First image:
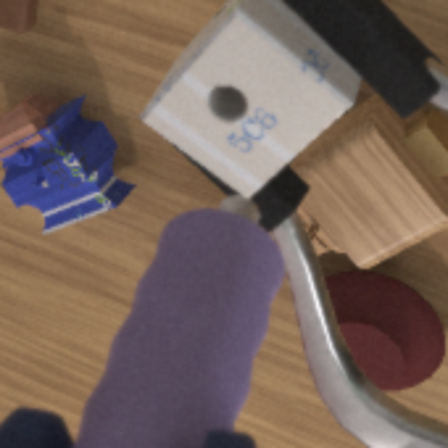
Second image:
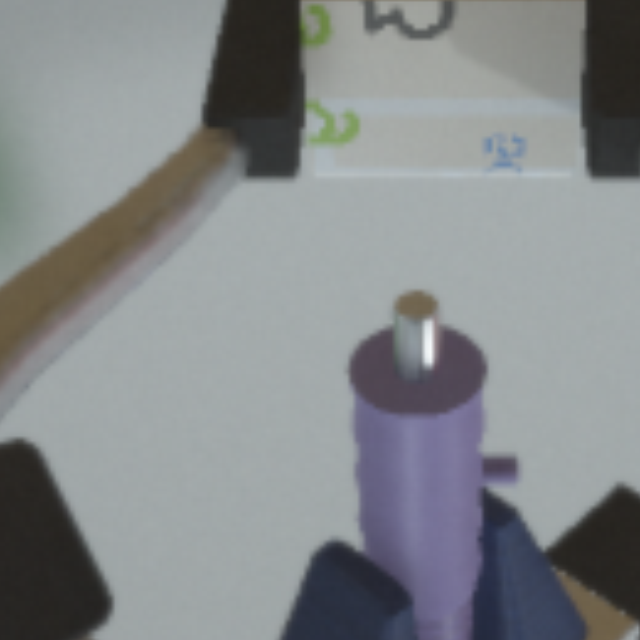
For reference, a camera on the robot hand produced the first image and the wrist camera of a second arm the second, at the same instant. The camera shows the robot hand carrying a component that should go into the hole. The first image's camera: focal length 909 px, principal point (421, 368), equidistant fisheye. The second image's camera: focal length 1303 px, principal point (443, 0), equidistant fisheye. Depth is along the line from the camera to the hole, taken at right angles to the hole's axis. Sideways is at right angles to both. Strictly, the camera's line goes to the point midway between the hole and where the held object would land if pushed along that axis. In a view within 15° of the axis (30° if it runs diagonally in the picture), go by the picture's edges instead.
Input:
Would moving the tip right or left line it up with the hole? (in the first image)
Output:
Left
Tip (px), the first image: (240, 209)
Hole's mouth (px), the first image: (226, 103)
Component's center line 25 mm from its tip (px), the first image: (170, 396)
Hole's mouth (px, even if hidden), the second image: (445, 108)
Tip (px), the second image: (416, 304)
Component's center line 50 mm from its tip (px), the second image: (422, 629)
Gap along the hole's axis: 17.0 mm
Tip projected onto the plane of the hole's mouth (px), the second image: (413, 147)
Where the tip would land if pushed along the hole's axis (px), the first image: (277, 120)
